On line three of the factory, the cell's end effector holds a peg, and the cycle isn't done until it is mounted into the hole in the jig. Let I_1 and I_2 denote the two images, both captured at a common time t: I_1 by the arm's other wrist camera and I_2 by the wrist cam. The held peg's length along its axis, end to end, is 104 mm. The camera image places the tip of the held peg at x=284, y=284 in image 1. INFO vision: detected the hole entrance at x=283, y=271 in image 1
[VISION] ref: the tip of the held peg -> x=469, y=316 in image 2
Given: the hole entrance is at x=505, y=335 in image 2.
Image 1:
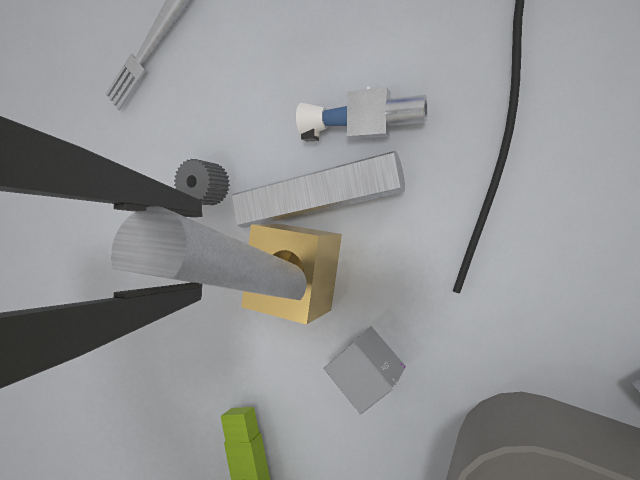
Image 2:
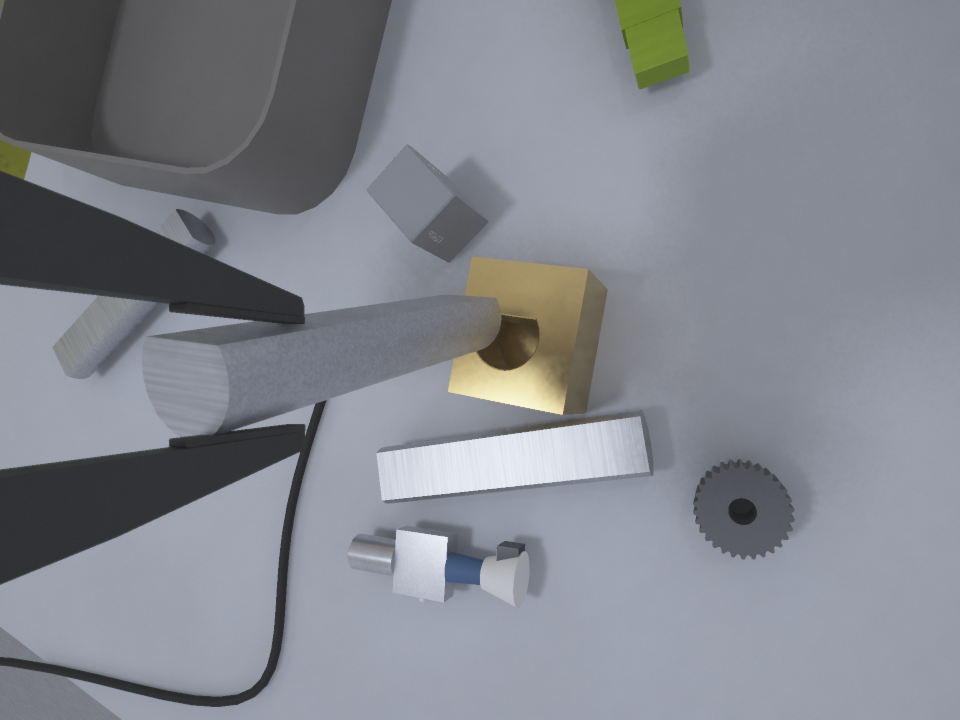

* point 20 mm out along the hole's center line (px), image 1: x=265, y=276
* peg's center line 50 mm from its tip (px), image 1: x=240, y=273
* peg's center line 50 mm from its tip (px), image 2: x=373, y=336
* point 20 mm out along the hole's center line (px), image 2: x=484, y=328
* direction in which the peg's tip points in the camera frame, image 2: [0.47, -0.17, 0.87]
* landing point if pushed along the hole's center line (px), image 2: x=484, y=321
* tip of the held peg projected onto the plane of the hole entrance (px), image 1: x=296, y=281
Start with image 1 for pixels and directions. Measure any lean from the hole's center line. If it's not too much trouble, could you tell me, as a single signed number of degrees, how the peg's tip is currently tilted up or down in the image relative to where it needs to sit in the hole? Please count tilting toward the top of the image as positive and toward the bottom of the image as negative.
-11°
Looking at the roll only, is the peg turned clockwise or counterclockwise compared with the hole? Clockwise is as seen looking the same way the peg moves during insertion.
counterclockwise
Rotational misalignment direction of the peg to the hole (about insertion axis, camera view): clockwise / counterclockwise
counterclockwise
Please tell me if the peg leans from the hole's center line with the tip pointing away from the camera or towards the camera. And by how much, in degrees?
away, 10°
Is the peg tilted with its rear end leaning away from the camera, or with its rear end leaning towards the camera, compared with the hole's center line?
towards
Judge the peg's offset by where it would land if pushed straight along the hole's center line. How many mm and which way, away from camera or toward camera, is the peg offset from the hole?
6.0 mm toward the camera.
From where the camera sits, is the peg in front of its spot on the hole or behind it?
in front
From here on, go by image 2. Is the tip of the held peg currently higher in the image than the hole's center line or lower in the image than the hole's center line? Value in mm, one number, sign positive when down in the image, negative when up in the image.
-2.0
